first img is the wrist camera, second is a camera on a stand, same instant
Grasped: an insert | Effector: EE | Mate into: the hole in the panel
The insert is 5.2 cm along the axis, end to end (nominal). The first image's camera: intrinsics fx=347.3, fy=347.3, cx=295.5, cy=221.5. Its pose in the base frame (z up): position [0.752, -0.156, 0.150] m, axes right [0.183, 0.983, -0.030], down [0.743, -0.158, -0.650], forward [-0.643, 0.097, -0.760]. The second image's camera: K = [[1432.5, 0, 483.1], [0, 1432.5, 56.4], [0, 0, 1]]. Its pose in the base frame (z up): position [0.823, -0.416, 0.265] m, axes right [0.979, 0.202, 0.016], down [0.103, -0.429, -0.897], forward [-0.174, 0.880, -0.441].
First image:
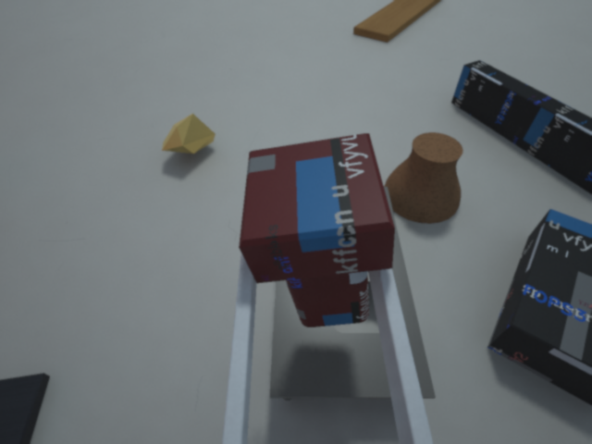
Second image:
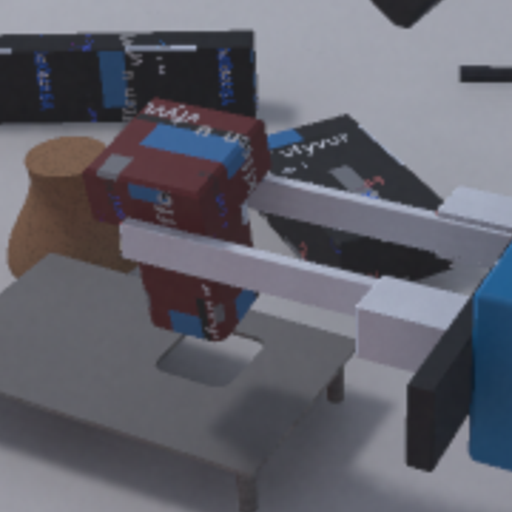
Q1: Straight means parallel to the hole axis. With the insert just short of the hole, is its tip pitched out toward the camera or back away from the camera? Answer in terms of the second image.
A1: Back away from the camera

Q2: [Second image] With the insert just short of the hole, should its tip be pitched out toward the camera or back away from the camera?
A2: Out toward the camera

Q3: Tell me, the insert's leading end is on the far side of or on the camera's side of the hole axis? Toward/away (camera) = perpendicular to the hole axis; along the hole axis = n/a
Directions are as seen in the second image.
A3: Camera's side

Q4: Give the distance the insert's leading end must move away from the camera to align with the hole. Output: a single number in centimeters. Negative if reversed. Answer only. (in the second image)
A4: 1.71

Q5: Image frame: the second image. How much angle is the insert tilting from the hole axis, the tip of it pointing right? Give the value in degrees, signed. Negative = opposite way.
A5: 4.8

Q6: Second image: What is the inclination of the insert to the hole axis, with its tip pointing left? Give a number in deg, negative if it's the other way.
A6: -4.8
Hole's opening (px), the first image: [360, 305]
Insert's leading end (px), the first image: [331, 293]
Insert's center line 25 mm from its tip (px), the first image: [323, 250]
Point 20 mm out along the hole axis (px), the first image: [366, 280]
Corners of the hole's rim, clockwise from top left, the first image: [330, 281], [384, 281], [393, 333], [334, 333]
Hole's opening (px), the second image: [210, 354]
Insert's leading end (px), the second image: [206, 304]
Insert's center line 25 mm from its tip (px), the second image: [191, 229]
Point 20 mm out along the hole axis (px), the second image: [205, 293]
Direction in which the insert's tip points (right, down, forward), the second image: [0.04, 0.83, 0.55]
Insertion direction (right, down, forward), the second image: [-0.02, 0.90, 0.44]
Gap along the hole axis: 2.85 cm
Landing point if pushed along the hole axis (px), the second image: [214, 393]
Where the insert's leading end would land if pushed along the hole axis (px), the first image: [328, 329]

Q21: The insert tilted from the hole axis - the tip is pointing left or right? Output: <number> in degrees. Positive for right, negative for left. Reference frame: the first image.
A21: 7.9

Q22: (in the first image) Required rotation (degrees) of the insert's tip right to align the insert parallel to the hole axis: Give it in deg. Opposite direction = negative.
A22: -7.9

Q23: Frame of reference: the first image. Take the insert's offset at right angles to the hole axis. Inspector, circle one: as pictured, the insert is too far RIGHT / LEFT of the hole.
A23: Left

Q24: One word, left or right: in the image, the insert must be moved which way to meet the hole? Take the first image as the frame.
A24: right
